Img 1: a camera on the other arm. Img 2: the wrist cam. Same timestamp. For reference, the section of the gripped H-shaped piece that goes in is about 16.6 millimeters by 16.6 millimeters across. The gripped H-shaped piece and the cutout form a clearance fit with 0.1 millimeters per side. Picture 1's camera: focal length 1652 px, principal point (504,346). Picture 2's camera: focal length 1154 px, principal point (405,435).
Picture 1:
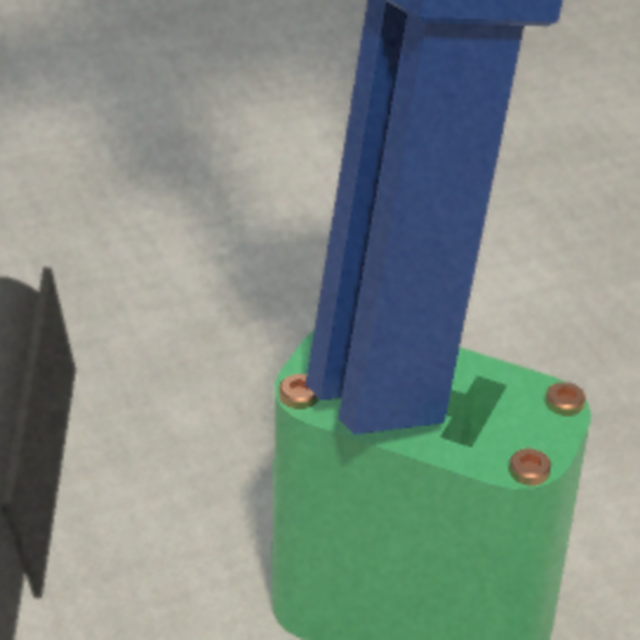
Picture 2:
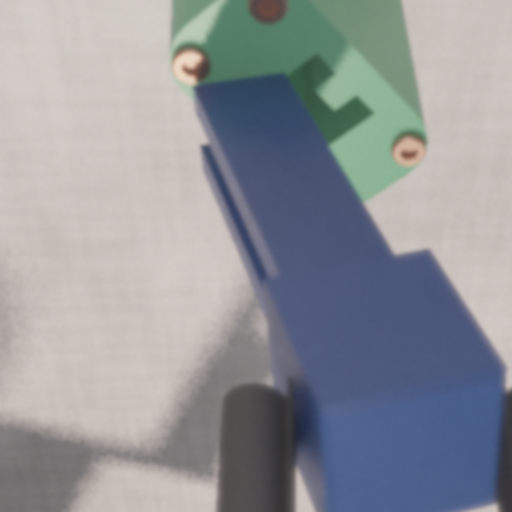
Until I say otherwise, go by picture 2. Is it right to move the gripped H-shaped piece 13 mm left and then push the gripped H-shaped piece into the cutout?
No. That move goes the wrong way. Tilt the gripped H-shaped piece's back end 13° left and 10° farther from the camera, pivoting on its tip. Twist it 39° counterclockwise, as seen from its back end. Shift the gripped H-shaped piece 13 mm right. Then guide it straight in.
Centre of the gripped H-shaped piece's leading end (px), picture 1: (374,405)
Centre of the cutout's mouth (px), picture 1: (442,400)
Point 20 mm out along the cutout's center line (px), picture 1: (452,305)
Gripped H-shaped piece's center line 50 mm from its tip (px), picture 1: (428,108)
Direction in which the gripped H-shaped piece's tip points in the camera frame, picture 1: [-0.19, 0.89, 0.40]
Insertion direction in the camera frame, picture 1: [-0.10, 0.76, 0.64]
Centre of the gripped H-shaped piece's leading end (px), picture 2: (242,121)
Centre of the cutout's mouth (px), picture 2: (311,109)
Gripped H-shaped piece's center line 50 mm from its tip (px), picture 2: (317,268)
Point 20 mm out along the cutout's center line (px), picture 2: (317,180)
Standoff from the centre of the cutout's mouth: 3 mm
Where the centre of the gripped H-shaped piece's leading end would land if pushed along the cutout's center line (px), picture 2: (241,110)
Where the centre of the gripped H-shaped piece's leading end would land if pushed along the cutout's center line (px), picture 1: (373,420)
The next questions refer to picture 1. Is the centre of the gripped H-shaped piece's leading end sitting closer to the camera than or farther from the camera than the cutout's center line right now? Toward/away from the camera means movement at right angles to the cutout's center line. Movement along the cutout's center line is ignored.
Closer
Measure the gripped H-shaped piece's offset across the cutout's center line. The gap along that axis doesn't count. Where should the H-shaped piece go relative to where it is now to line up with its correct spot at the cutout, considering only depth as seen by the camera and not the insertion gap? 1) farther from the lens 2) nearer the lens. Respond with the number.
1
